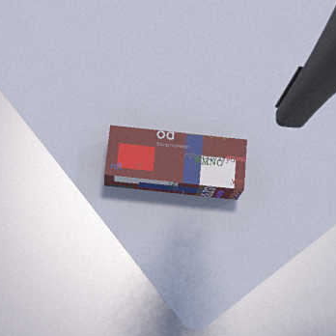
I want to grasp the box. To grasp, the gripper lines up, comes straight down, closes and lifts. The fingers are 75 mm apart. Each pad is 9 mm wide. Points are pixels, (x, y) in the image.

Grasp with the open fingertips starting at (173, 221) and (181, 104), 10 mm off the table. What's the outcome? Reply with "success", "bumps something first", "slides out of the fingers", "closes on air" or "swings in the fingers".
success
